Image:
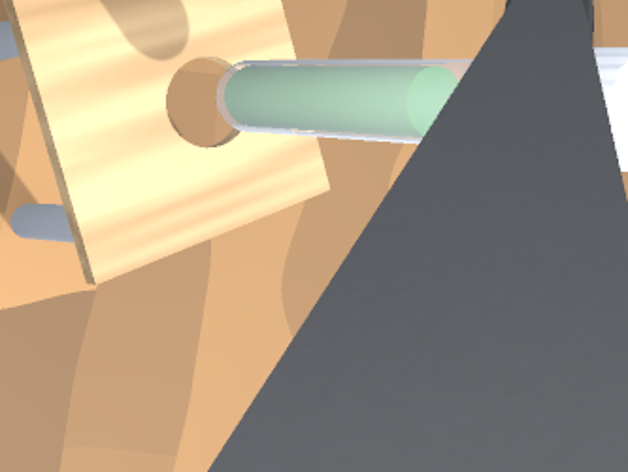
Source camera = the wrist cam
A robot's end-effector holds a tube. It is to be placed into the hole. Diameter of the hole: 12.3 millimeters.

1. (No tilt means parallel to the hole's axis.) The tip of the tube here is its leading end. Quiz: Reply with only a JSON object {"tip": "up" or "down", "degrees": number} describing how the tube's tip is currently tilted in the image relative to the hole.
{"tip": "up", "degrees": 4}
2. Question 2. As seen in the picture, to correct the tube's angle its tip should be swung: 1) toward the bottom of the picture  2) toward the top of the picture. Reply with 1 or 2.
1
